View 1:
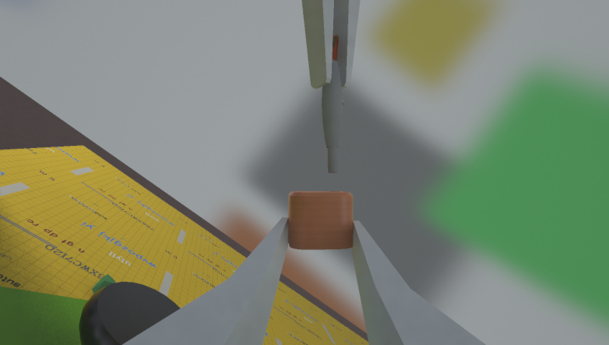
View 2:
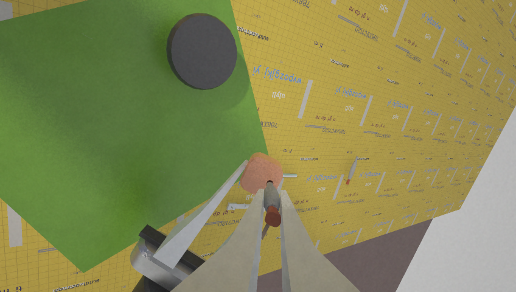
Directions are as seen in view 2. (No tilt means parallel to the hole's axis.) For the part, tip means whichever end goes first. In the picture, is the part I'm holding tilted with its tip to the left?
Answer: Yes
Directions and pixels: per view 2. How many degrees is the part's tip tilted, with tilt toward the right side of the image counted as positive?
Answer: -2°
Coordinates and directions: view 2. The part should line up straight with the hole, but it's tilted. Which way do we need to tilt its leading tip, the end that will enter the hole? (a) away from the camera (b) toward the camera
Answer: b
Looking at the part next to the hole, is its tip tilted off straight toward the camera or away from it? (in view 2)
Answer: Its tip is tilted off away from the camera.
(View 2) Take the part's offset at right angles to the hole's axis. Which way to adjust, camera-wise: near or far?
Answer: Far.
